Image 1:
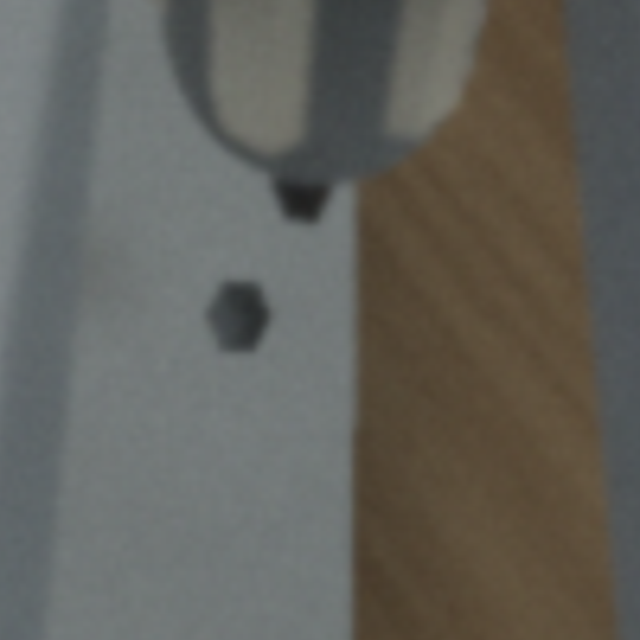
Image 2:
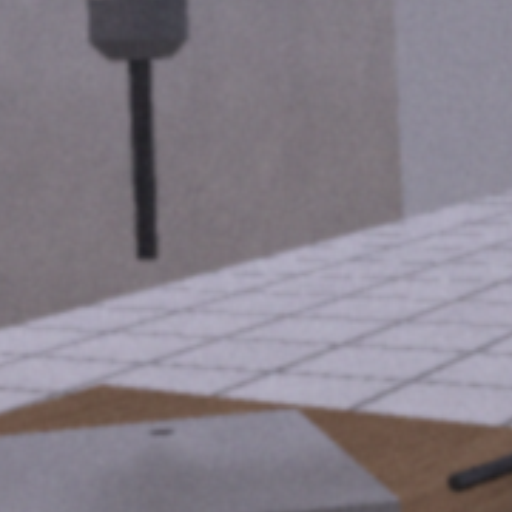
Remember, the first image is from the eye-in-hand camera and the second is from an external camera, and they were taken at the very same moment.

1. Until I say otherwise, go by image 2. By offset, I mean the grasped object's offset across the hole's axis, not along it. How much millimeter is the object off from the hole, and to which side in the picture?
0.9 mm to the left
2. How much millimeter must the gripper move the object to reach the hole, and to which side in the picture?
0.9 mm to the right
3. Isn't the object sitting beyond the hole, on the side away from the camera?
Yes
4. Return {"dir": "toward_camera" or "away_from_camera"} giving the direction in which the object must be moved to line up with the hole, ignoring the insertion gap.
{"dir": "toward_camera"}
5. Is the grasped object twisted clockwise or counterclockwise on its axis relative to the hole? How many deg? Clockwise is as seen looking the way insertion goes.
Unclear from this view: probably between 24° clockwise and 4° counterclockwise. A closer look or another angle would help.
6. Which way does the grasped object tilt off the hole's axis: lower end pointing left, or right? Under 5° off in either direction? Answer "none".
none
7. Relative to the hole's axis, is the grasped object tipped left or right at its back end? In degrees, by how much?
Right, 1°
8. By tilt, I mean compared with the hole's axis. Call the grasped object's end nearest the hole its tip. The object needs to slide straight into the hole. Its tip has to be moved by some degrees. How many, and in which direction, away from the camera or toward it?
2 degrees, away from the camera.
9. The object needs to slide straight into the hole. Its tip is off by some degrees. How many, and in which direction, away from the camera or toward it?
2 degrees, toward the camera.
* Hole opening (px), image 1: (239, 315)
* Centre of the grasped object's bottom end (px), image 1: (302, 191)
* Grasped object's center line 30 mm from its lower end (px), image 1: (317, 30)
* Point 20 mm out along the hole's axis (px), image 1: (231, 230)
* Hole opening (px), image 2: (162, 432)
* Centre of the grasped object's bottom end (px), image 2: (147, 259)
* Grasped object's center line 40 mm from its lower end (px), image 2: (137, 13)
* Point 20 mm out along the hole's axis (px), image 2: (155, 308)
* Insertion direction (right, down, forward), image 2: [0.05, 1.00, 0.04]
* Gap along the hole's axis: 27.5 mm
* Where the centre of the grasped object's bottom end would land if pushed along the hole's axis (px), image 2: (156, 426)
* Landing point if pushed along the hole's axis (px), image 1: (304, 312)
